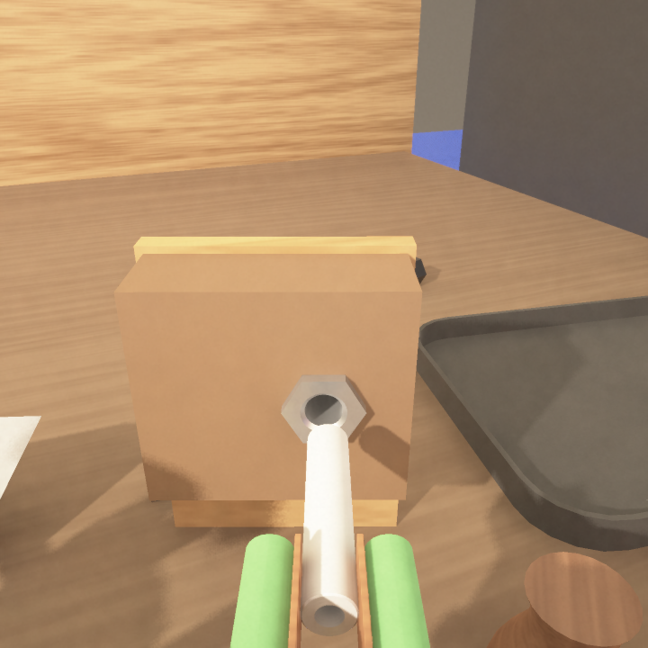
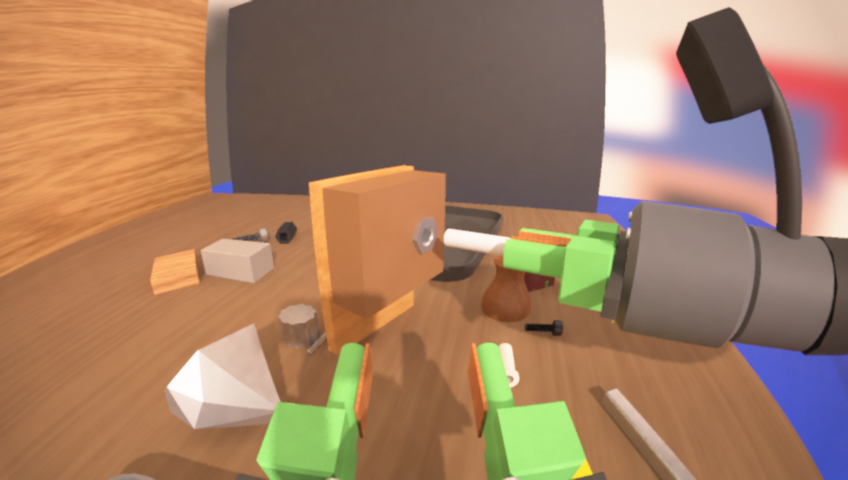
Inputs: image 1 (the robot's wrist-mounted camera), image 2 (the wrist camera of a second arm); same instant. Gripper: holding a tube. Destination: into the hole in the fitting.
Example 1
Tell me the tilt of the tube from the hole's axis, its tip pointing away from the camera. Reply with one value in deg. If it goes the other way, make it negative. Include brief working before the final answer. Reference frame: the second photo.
Tip at (448, 237)
30 mm back along its center line: (495, 245)
If it were straight, that would be at (495, 248)
The difference has a component of 0.5 px toward the camera
At about 0.64 px/mm, that's 0.5 / 0.64 = 0.8 mm
Its rear end leans asin(0.8 / 30) = 2° that way, so its tip points away from the camera
=> 2
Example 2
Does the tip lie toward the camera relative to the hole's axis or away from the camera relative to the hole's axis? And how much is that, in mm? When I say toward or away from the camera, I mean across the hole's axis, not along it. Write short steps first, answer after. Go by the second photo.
The second photo: tip at (448, 237), hole at (427, 235)
The first photo: tip at (327, 441), hole at (323, 413)
Let g be the gap along the axis, d the offset away from the second photo's camera, and s the offset downward in the second photo
s ≈ -1.6 mm
In the second photo it looks 12.1 mm out along the axis: 0.85 g + 0.53 d = 12.1
In the first photo it looks 0.9 mm across the axis (right is positive): 0.92 d - 0.38 s = 0.9
Solving: g = 14.0 mm, d = 0.3 mm
=> away, 0.3 mm
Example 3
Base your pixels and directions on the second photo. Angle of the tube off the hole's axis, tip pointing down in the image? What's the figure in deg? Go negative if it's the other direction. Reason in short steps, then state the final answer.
Tip at (448, 237)
30 mm back along its center line: (495, 245)
If it were straight, that would be at (495, 248)
The difference has a component of 3.0 px up in the image
At about 1.84 px/mm, that's 3.0 / 1.84 = 1.6 mm
Its rear end leans asin(1.6 / 30) = 3° that way, so its tip points down in the image
=> 3
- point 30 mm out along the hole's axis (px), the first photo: (324, 489)
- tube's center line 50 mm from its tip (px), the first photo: (329, 605)
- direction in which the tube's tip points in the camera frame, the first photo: [0.00, -0.39, 0.92]
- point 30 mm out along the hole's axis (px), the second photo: (471, 245)
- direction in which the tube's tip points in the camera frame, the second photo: [-0.80, -0.13, 0.58]
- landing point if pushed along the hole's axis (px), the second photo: (428, 232)
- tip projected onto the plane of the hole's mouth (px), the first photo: (327, 409)
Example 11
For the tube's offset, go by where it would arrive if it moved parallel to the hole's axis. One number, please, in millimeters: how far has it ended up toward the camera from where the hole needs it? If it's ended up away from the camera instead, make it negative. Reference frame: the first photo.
+1.4 mm
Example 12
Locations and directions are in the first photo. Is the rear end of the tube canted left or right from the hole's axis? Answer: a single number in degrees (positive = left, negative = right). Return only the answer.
0
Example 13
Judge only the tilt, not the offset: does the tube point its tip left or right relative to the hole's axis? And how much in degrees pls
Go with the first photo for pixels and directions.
0 deg
